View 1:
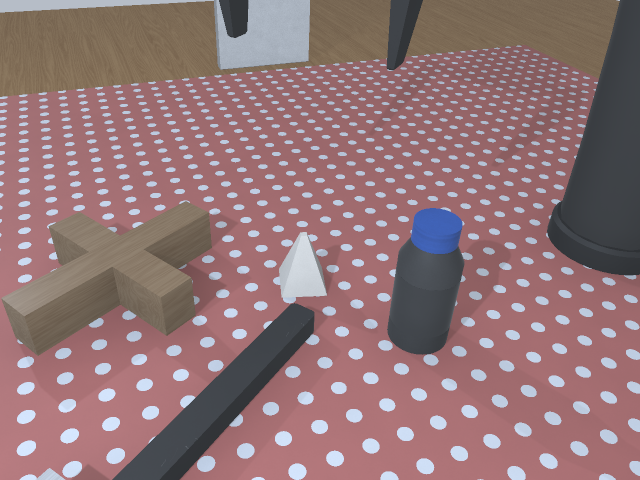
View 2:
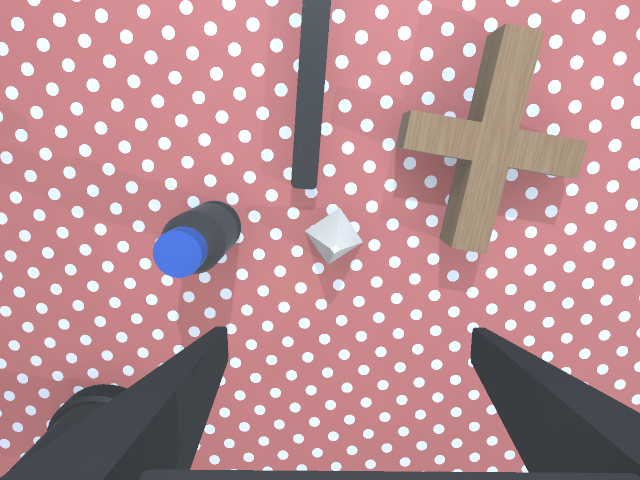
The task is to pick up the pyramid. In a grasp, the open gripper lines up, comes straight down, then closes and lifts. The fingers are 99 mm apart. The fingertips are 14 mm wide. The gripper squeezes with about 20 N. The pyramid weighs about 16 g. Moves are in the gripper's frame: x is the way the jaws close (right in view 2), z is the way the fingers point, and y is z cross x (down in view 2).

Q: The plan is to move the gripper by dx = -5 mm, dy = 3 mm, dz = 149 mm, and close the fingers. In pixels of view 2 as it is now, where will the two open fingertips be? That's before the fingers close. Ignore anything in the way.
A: (264, 257) and (397, 257)

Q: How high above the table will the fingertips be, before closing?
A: 17 mm

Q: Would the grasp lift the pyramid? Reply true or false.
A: false
